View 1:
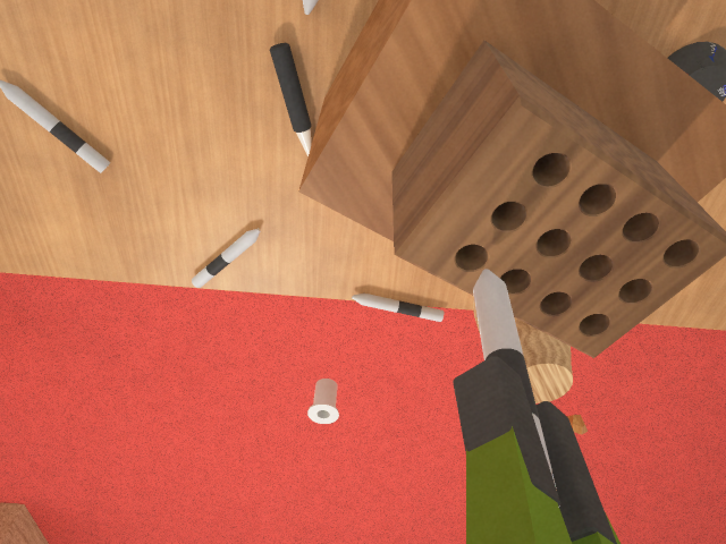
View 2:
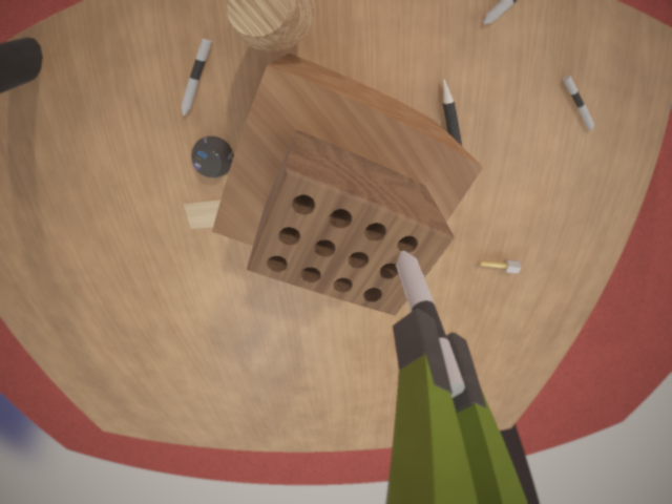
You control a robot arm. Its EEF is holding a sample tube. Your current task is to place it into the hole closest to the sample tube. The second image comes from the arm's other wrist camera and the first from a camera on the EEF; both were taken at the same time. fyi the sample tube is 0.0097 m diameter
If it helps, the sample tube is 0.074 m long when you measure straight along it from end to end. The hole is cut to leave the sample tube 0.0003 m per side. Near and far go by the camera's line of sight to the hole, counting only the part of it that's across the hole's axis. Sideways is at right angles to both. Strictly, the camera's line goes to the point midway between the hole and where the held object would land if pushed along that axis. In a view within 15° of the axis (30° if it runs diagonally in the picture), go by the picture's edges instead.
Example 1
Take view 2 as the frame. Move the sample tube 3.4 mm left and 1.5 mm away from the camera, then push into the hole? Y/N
No. That move goes the wrong way. Shift the sample tube 3.4 mm right and 1.5 mm away from the camera. Then push it straight in.
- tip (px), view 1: (486, 272)
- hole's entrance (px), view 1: (471, 258)
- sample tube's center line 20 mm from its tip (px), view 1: (495, 315)
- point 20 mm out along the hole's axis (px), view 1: (481, 298)
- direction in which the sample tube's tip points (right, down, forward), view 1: [0.07, -0.61, 0.79]
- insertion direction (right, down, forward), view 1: [0.03, -0.60, 0.80]
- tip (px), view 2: (402, 252)
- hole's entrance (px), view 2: (407, 245)
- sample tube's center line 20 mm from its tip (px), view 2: (413, 280)
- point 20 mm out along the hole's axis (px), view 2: (416, 271)
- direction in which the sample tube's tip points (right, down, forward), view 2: [-0.06, -0.58, 0.81]
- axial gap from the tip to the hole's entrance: 6.4 mm
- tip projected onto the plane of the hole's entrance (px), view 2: (400, 244)
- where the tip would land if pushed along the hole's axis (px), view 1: (483, 259)
